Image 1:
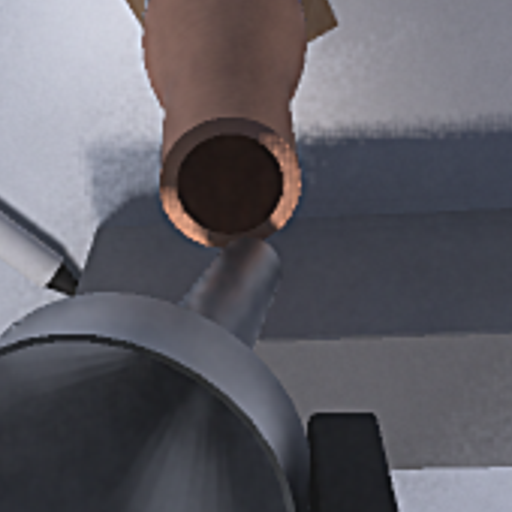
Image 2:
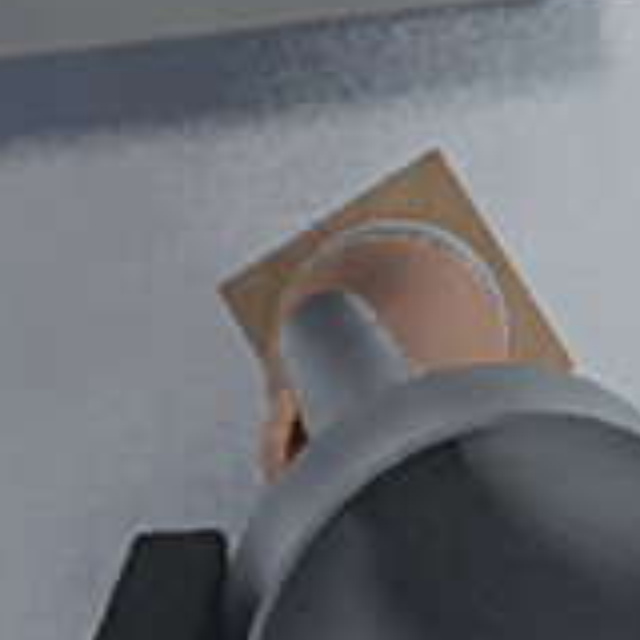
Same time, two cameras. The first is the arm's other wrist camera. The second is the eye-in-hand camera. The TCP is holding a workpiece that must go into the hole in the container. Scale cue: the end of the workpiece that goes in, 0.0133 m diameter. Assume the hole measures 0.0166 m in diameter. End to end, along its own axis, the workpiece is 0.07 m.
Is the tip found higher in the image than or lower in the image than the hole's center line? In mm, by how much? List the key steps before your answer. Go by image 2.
Tip at (328, 339), hole at (364, 453)
Gap along the axis ≈ 3.7 mm
Pushed straight in, it lands at (331, 333)
Its miss has a component of 119.9 px toward the top of the picture
Scale that way ≈ 9.74 px/mm
Offset = 119.9 / 9.74 = 12.3 mm
Answer: Higher, 12.3 mm

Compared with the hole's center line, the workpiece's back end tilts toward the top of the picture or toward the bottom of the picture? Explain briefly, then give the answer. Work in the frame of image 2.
Tip at (328, 339)
50 mm back along its center line: (443, 553)
If it were straight, that would be at (286, 441)
The difference has a component of 120.7 px toward the bottom of the picture
At about 12.69 px/mm, that's 120.7 / 12.69 = 9.5 mm
Its back end leans asin(9.5 / 50) = 11° that way, so its tip points toward the top of the picture
Answer: Down

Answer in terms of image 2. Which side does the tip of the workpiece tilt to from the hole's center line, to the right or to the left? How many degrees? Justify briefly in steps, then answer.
Tip at (328, 339)
50 mm back along its center line: (443, 553)
If it were straight, that would be at (286, 441)
The difference has a component of 156.9 px to the right
At about 12.28 px/mm, that's 156.9 / 12.28 = 12.8 mm
Its back end leans asin(12.8 / 50) = 15° that way, so its tip points to the left
Answer: Left, 15 deg
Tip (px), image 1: (249, 269)
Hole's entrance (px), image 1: (229, 186)
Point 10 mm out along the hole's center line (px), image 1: (231, 220)
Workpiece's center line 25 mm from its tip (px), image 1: (211, 333)
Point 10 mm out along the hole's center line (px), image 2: (359, 475)
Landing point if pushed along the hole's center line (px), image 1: (248, 257)
